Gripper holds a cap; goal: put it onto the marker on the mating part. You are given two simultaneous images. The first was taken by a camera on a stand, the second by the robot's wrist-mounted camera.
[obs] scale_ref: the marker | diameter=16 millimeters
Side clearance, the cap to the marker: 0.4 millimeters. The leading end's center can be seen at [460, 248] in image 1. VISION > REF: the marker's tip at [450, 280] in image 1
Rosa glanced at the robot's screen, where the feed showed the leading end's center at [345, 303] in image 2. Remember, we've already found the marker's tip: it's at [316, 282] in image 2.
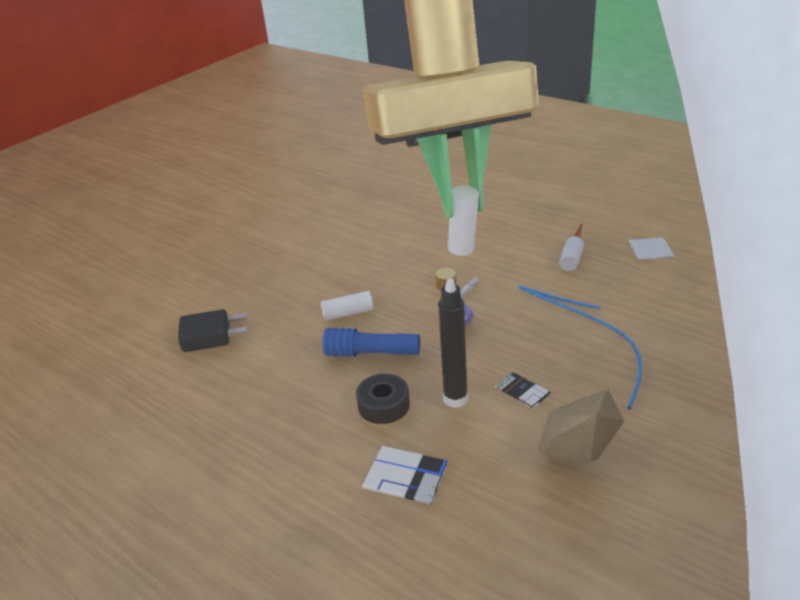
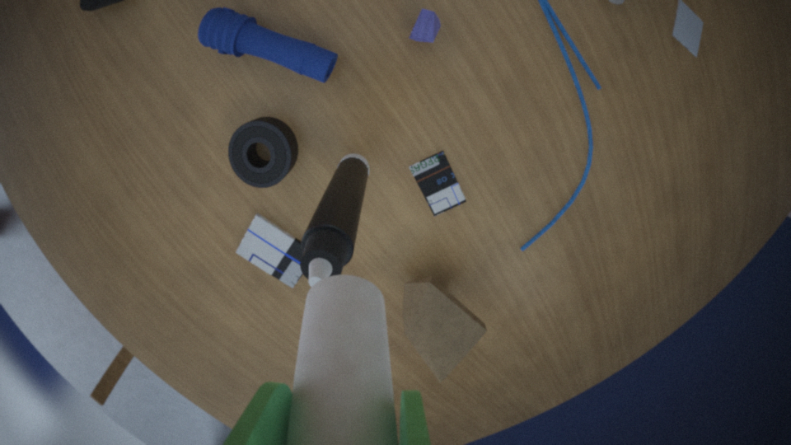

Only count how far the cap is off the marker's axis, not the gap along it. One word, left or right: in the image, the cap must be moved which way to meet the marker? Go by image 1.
left
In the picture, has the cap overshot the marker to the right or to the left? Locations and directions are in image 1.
It has overshot to the right.
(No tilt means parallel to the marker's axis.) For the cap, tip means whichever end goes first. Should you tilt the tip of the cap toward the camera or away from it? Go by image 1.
toward
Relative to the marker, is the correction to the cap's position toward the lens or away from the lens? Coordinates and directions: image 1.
Toward the lens
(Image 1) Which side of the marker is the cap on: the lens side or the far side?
the far side
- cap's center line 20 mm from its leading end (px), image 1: [462, 225]
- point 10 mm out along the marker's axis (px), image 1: [449, 268]
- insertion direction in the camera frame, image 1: [0.08, 0.81, 0.58]
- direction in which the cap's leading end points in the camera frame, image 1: [-0.02, 0.78, 0.63]
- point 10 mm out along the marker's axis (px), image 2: [309, 303]
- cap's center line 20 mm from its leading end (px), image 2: [343, 372]
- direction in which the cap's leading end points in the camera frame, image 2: [-0.08, -0.50, 0.86]
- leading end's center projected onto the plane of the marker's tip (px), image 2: [352, 260]
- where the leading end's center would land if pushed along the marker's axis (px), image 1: [461, 270]
